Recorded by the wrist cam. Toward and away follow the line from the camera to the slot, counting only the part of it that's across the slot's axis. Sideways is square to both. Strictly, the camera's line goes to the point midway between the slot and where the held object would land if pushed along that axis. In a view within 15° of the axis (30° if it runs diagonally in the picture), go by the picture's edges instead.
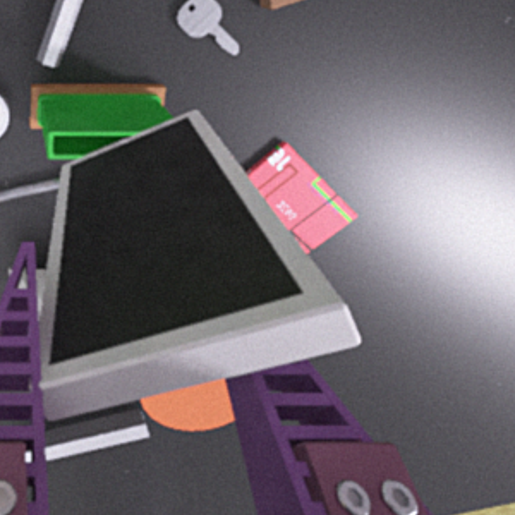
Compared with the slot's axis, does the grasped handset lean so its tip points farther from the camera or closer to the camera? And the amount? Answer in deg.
farther, 8 deg
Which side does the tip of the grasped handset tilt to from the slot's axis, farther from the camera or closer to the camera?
farther
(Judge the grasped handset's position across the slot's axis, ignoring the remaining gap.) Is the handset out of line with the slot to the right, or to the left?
right
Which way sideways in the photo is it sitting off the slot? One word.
right
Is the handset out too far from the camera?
No
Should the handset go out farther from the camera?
Yes
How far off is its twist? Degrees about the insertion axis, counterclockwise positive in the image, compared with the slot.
+29
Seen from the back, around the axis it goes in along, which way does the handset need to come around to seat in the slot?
Clockwise
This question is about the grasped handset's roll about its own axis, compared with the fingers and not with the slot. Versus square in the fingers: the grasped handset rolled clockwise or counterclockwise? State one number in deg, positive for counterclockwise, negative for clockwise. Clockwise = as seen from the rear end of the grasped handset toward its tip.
28
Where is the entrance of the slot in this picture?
[117, 145]
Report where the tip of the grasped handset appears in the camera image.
[130, 147]
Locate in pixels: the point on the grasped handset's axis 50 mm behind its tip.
[142, 200]
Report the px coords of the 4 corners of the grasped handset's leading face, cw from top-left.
[63, 166], [195, 110], [203, 127], [71, 181]
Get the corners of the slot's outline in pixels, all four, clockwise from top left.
[53, 135], [183, 135], [180, 155], [52, 155]
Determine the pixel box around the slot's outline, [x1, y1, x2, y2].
[52, 135, 183, 155]
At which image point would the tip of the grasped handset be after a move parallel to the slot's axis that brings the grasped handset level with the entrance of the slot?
[118, 127]
